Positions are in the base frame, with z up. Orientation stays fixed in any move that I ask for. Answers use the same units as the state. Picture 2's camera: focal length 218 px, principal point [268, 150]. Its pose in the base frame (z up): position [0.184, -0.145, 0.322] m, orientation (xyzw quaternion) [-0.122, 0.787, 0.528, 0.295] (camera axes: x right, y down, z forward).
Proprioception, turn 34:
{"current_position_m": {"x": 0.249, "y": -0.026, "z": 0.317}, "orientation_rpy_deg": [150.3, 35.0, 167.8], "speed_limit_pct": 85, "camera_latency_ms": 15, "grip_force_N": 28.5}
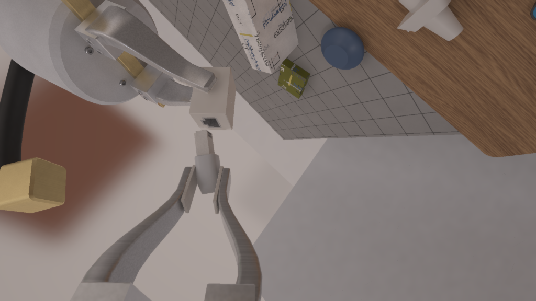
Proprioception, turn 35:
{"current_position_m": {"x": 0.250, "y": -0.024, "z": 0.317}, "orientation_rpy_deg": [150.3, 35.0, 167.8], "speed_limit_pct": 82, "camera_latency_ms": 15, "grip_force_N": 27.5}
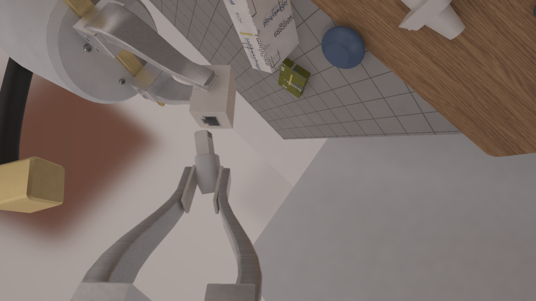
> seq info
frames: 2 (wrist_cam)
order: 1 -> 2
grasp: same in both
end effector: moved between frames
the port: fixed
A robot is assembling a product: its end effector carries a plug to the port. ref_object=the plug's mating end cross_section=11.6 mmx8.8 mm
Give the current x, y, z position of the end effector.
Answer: {"x": 0.250, "y": -0.024, "z": 0.317}
